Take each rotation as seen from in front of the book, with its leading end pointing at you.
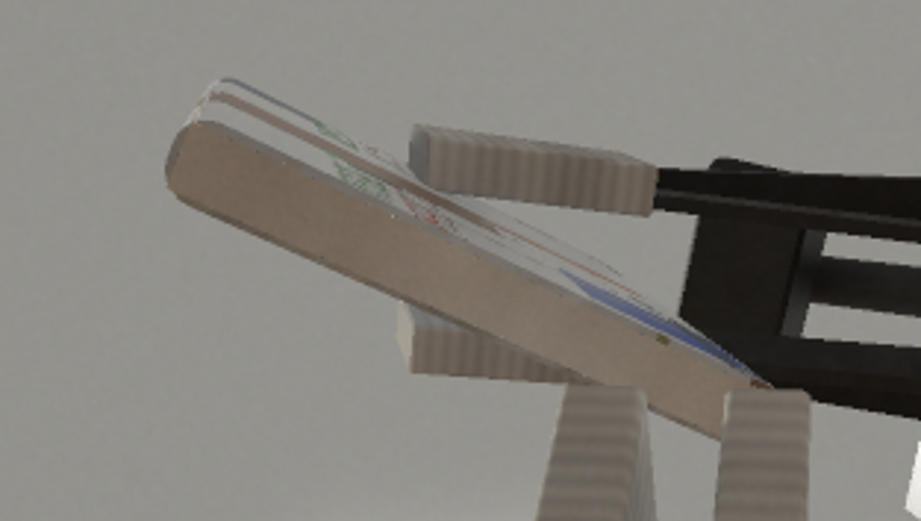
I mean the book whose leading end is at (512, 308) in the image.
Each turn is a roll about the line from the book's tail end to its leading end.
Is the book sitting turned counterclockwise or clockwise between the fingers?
clockwise
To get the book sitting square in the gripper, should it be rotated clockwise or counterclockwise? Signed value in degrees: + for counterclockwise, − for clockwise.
19.2
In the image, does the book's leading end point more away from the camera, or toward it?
toward
